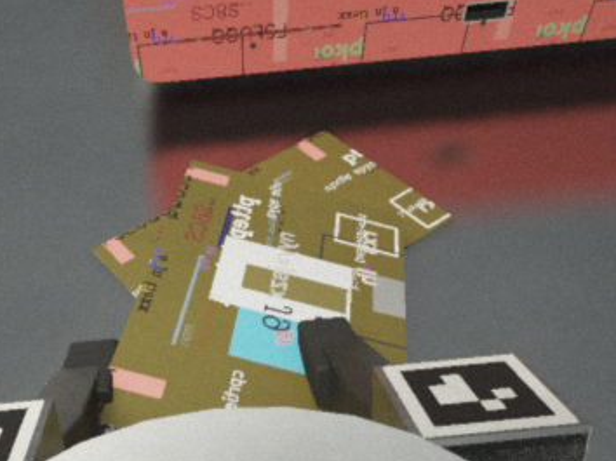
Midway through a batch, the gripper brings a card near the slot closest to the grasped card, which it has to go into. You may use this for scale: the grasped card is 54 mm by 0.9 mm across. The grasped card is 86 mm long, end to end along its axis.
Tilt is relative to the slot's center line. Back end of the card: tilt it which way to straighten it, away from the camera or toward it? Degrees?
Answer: Away from the camera, 11.4°
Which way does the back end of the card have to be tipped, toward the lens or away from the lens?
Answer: Away from the lens
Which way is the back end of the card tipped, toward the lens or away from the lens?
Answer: Toward the lens
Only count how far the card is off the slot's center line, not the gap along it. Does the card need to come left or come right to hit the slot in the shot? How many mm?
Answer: Left, 2.1 mm
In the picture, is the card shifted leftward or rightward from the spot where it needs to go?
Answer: It's shifted rightward.
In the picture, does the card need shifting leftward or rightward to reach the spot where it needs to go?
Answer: It needs shifting leftward.
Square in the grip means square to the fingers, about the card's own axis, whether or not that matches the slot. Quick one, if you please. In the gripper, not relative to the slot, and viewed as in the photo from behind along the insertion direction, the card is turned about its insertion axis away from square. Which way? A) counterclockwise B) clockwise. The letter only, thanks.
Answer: B
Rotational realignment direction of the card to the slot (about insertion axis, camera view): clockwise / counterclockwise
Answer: counterclockwise
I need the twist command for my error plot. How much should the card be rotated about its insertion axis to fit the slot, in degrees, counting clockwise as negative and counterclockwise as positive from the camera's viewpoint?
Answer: 13.5°
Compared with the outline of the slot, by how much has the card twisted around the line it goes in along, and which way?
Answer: Clockwise, 13.5°.
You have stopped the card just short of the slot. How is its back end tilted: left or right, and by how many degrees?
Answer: Left, 11.8°
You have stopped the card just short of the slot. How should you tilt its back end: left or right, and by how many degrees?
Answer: Right, 11.8°
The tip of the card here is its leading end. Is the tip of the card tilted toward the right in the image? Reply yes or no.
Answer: yes
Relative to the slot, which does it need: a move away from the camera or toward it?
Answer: toward
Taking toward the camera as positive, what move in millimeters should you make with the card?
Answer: 4.3 mm
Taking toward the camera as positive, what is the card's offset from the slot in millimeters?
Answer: -4.3 mm
